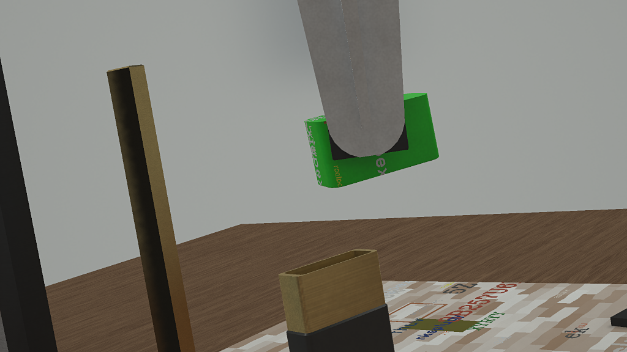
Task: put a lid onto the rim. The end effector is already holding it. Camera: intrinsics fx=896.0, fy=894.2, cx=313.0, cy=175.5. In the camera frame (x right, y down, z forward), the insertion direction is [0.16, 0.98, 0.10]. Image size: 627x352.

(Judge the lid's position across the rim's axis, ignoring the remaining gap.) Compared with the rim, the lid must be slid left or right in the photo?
Left
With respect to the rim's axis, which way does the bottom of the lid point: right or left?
right
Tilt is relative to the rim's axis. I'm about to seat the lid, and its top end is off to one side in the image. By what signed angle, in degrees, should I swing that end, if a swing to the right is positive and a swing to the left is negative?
3°
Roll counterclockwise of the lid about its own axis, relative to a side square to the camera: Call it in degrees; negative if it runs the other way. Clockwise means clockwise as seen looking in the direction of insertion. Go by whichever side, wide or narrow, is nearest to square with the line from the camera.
24
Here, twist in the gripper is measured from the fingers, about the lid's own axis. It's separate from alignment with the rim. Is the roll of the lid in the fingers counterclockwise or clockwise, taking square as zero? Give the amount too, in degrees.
counterclockwise, 23°
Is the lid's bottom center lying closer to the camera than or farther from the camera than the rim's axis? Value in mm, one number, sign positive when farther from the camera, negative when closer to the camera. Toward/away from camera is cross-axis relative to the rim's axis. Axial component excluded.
7.0
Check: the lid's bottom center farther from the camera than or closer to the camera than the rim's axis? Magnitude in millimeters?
farther, 7.0 mm
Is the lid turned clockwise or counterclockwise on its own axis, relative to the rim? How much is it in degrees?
clockwise, 19°
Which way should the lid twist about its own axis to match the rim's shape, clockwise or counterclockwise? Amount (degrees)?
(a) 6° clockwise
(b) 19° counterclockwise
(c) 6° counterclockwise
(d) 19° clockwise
b
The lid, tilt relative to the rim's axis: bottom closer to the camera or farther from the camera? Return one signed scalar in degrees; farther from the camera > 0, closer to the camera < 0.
5
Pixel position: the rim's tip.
[328, 262]
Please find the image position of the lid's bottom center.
[379, 170]
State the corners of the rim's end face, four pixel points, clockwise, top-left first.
[276, 274], [356, 248], [379, 249], [298, 276]
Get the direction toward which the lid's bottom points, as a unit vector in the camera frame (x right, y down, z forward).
[0.21, 0.96, 0.18]
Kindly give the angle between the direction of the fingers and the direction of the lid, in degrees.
6°
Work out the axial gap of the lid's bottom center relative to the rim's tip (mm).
25.1 mm
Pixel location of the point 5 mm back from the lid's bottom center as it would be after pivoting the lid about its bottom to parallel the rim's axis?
[376, 155]
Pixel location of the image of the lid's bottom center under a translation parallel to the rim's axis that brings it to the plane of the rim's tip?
[391, 248]
